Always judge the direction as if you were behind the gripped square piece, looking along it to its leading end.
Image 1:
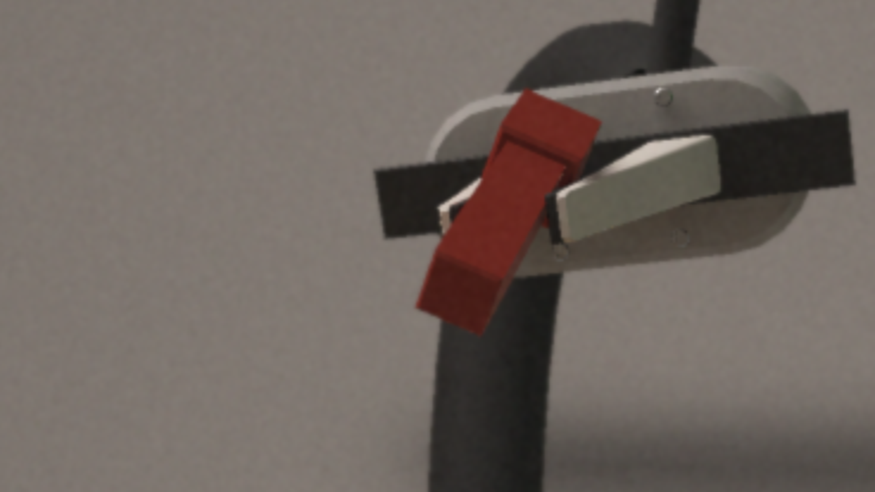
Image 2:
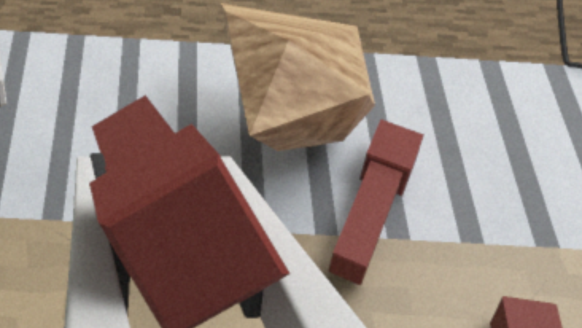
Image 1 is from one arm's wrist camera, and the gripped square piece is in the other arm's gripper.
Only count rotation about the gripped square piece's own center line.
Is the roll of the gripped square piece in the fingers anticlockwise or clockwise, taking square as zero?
anticlockwise

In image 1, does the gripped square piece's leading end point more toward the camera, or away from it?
toward

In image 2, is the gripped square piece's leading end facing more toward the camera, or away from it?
away
